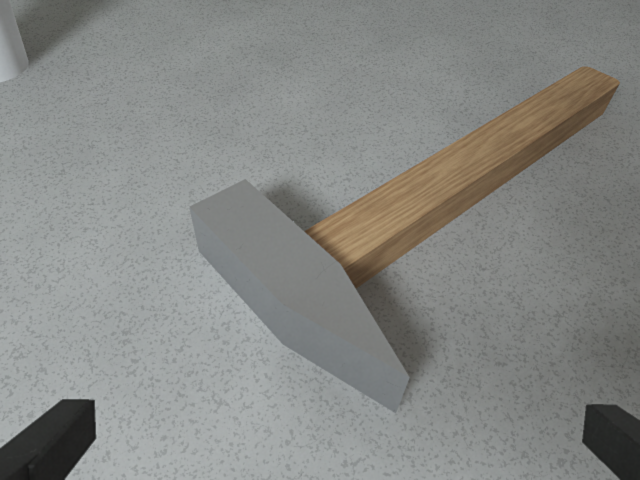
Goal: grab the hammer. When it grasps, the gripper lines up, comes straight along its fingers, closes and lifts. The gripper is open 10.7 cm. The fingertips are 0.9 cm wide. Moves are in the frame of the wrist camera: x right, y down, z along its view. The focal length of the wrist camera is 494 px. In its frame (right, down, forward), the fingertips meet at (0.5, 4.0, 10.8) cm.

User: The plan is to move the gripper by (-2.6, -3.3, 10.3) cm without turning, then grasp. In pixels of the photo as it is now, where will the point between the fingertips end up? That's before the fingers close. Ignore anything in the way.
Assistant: (271, 256)

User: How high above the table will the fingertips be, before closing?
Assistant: 2.2 cm

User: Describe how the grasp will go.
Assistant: It slips out of the fingers as they lift.
